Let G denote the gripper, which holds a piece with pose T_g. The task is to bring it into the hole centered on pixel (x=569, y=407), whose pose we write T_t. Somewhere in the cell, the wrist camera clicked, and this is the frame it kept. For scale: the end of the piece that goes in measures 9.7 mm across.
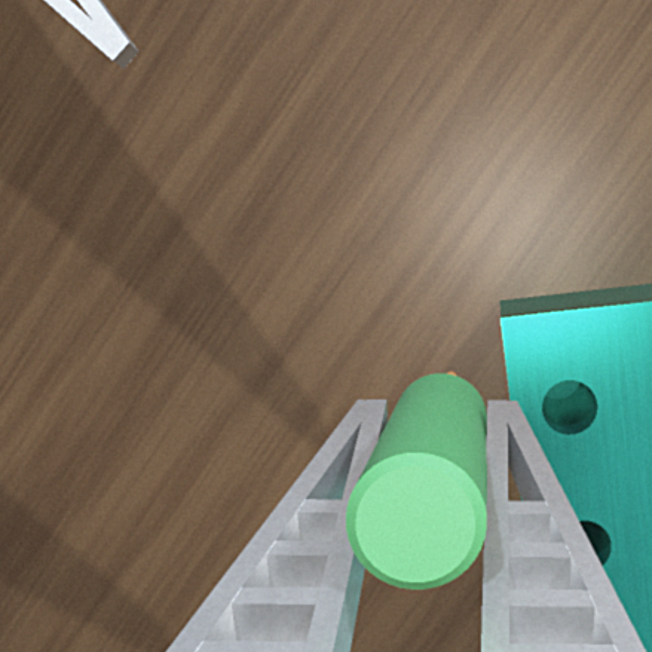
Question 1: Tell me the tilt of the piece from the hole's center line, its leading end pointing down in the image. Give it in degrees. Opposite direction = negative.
0

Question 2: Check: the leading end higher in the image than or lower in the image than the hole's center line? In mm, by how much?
6.8 mm higher

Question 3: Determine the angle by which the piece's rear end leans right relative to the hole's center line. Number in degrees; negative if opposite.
0

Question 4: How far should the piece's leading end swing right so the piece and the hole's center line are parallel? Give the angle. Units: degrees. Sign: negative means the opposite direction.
0

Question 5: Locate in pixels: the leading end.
(451, 377)

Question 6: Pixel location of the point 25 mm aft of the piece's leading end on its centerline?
(445, 400)

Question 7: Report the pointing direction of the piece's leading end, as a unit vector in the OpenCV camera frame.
[0.00, -0.15, 0.99]

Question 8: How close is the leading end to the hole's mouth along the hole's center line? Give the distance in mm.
Hard to tell when looking along the axis: roughly 3 to 24 mm. A look from the side would help.

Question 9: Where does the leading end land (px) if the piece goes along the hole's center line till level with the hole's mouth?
(453, 370)
